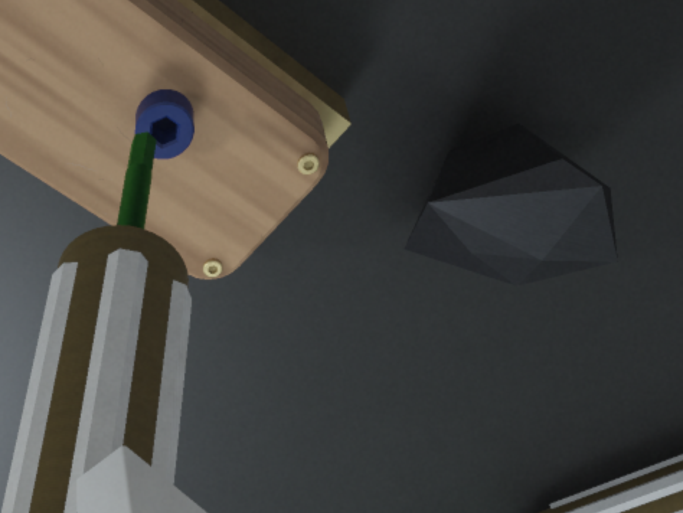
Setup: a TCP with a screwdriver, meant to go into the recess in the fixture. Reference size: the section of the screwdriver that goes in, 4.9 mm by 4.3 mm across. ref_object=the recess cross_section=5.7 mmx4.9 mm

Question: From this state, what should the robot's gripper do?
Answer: Swing the screwdriver's tail end 5 degrees right and 8 degrees towards the camera, pivoting on its tip. Roll it 11 degrees counterclockwise, as seen from its tail end. Shift the screwdriver 4 mm right and 2 mm away from the camera. Then guide it straight in.

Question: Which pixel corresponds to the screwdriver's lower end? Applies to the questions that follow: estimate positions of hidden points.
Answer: (143, 141)

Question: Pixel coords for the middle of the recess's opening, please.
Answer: (164, 132)

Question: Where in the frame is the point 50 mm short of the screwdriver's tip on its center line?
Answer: (114, 330)

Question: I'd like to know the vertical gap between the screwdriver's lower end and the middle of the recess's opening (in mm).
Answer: 7 mm

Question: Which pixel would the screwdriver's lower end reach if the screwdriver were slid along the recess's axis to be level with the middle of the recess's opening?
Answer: (144, 123)

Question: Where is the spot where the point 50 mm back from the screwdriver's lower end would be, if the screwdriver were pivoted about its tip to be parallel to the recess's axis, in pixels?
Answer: (141, 297)
